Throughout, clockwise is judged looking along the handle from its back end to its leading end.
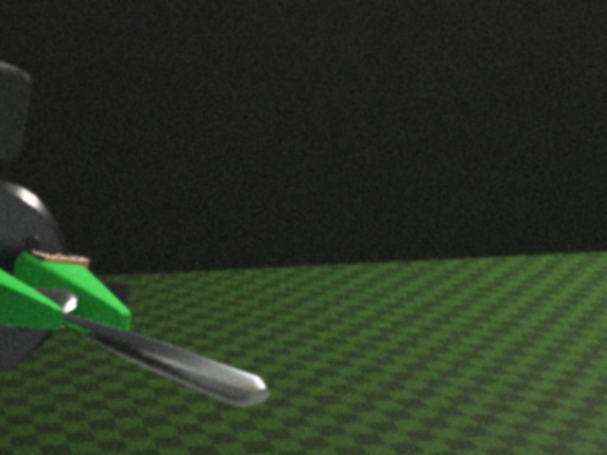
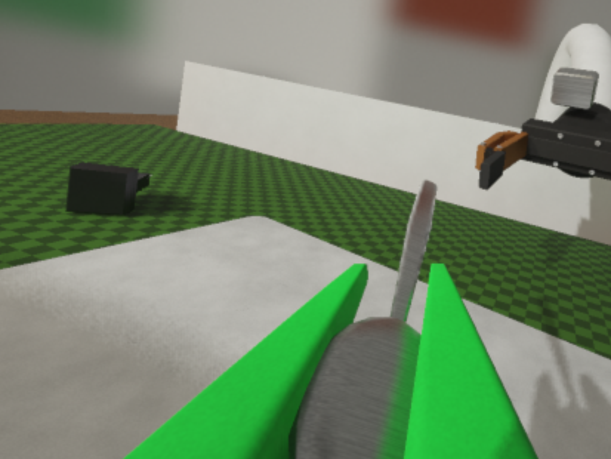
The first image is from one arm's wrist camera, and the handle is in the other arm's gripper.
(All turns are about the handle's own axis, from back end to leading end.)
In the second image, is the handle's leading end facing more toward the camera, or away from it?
away

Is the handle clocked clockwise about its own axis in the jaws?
yes

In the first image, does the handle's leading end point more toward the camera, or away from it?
toward

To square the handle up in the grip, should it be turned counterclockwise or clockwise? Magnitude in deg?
counterclockwise, 23 deg
